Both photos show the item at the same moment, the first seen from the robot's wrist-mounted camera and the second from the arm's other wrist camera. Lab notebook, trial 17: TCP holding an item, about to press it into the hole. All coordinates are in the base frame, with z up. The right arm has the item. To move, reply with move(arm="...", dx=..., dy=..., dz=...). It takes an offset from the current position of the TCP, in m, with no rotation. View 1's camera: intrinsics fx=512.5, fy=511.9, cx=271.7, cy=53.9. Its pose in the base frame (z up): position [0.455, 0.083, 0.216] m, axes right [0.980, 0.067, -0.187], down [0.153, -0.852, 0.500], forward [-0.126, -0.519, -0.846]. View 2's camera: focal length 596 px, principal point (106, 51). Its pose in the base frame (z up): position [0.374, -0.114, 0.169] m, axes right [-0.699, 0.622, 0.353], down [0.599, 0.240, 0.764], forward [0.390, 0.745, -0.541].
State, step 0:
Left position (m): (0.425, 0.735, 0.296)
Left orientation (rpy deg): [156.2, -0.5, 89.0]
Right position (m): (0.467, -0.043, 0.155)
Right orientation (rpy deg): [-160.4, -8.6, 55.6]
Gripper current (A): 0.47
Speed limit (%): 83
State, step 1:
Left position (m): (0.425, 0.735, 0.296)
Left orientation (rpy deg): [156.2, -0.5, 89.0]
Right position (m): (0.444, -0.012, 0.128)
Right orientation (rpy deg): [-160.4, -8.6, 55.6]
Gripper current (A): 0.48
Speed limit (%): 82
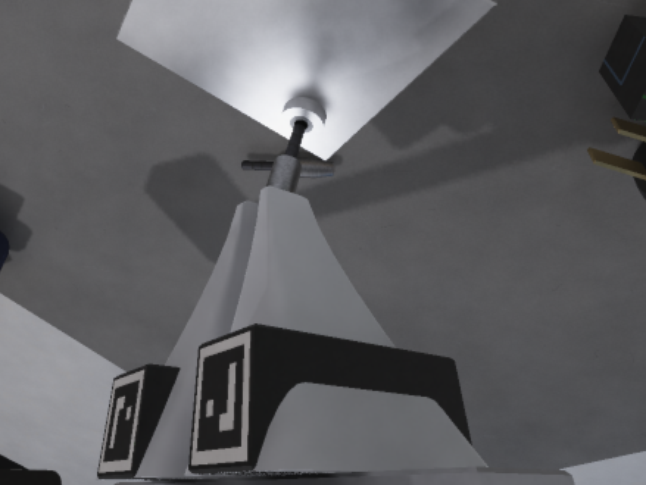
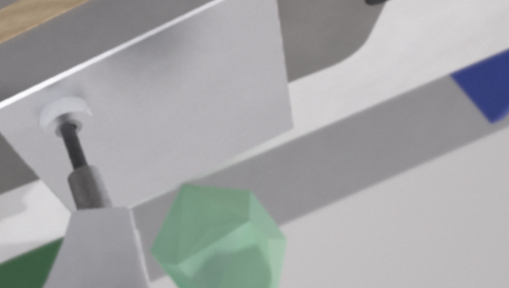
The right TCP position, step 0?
(0.467, -0.043, 0.155)

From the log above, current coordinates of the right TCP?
(0.444, -0.012, 0.128)

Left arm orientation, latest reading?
[156.2, -0.5, 89.0]

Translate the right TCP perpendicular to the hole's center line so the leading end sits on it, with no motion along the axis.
move(arm="right", dx=0.000, dy=0.001, dz=0.000)
